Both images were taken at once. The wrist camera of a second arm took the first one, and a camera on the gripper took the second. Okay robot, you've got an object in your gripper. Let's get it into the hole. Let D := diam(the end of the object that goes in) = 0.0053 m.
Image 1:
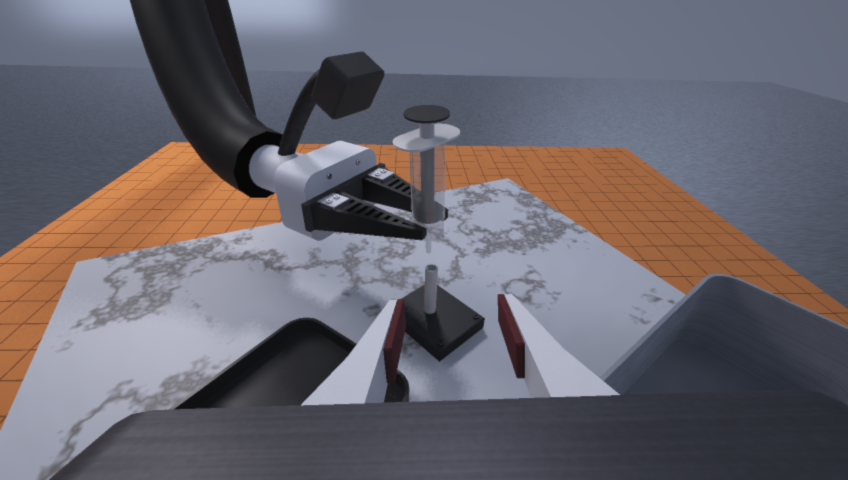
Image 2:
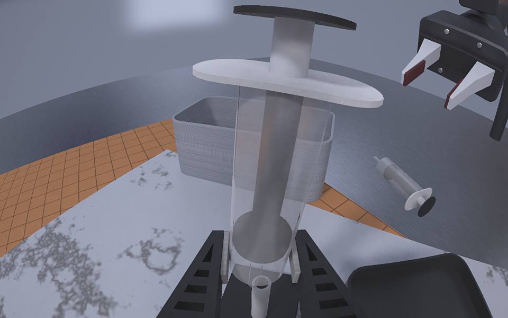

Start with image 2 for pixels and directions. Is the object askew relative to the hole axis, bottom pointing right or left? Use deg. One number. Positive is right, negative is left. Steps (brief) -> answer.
Bottom at [252, 283]
50 mm back along its center line: [266, 211]
If it were straight, that would be at [253, 211]
The difference has a component of 12.4 px right
At about 2.98 px/mm, that's 12.4 / 2.98 = 4.2 mm
Its top leans asin(4.2 / 50) = 5° that way, so its bottom points left
Answer: -5
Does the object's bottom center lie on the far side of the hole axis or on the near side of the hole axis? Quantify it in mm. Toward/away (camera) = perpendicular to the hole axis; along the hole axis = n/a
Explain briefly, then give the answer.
Image 2: bottom at [252, 283], hole at [261, 282]
Image 1: bottom at [428, 251], hole at [431, 267]
Let g be the gap along the axis, d the offset away from image 2's camera, and s the offset to the right in image 2
s ≈ -4.4 mm
In image 2 it looks -0.8 mm out along the axis: 0.49 g + 0.87 d + 0.03 s = -0.8
In image 1 it looks 12.6 mm out along the axis: 0.79 g - 0.33 d - 0.52 s = 12.6
Solving: g = 10.3 mm, d = -6.6 mm
Answer: 6.6 mm to the near side
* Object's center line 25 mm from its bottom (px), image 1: [428, 226]
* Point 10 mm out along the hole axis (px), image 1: [432, 257]
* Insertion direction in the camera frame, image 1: [-0.03, 0.83, 0.56]
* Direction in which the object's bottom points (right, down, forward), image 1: [0.02, 0.79, 0.61]
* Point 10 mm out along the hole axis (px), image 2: [262, 273]
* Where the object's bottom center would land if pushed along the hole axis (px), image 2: [252, 293]
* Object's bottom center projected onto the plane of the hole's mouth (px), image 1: [428, 262]
